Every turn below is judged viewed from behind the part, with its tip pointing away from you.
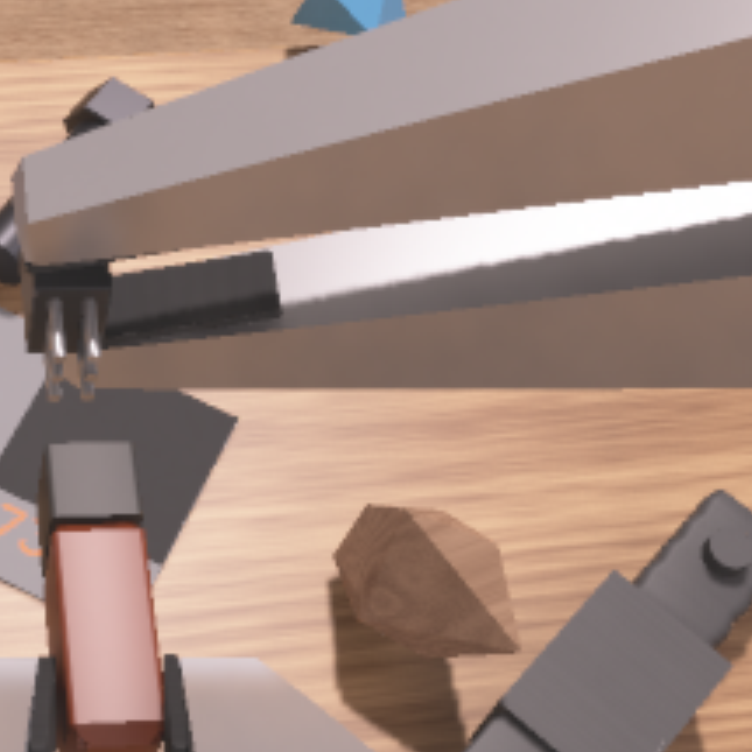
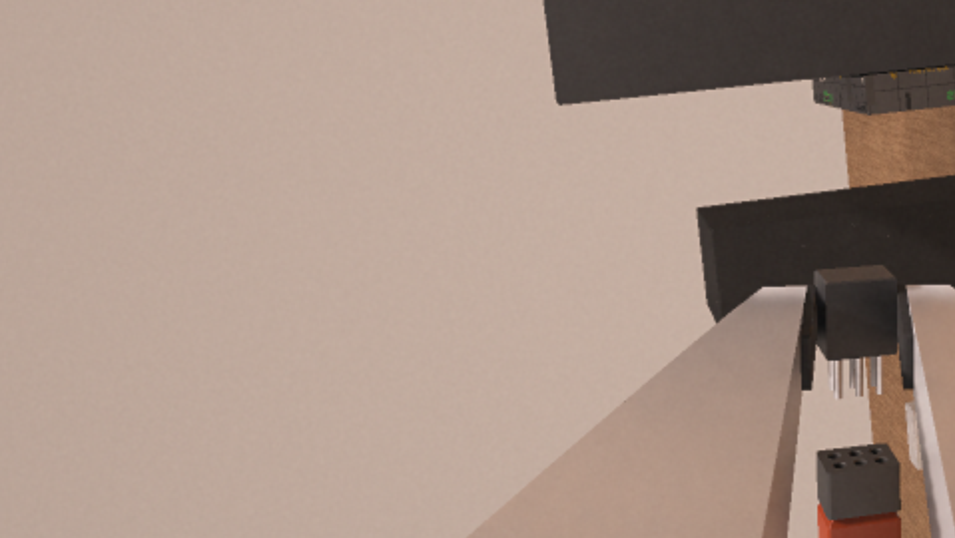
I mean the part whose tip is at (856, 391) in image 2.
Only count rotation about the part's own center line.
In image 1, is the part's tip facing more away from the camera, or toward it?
toward

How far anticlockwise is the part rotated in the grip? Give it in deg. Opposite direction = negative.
14
